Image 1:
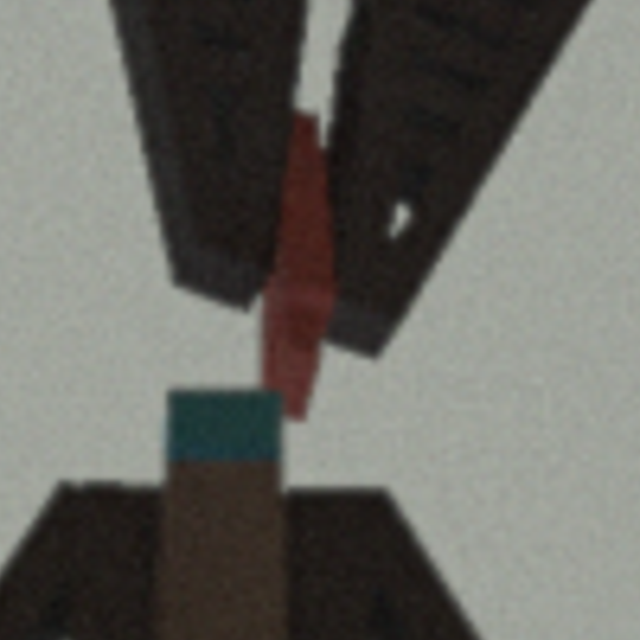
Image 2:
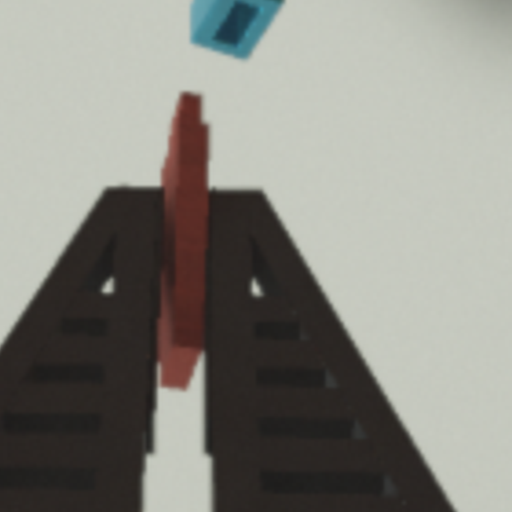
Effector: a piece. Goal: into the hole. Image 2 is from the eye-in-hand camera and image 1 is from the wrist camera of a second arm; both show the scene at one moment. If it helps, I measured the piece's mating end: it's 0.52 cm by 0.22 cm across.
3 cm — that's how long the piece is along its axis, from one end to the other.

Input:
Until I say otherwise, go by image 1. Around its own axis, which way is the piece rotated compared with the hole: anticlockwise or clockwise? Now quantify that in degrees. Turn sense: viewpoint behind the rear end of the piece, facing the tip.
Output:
anticlockwise, 11.1°
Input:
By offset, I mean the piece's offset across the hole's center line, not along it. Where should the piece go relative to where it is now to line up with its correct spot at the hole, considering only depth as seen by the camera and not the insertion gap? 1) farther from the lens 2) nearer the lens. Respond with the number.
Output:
2
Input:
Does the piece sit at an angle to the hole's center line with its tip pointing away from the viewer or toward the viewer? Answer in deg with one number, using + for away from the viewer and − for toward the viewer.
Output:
0.0
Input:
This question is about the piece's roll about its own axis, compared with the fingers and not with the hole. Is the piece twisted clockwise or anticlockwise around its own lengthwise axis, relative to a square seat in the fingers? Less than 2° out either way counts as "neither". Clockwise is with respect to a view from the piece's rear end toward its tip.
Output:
clockwise
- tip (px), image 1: [297, 386]
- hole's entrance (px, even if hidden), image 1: [224, 455]
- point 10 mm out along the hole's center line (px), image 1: [226, 358]
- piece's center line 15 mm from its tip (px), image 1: [294, 257]
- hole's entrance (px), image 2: [237, 24]
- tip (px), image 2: [186, 109]
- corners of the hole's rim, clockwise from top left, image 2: [237, 1], [261, 9], [237, 47], [213, 39]
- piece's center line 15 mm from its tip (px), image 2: [183, 232]
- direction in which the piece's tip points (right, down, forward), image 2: [0.00, -0.73, 0.68]
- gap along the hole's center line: 11.1 mm
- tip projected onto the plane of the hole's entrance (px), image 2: [187, 29]
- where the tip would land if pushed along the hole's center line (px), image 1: [299, 495]
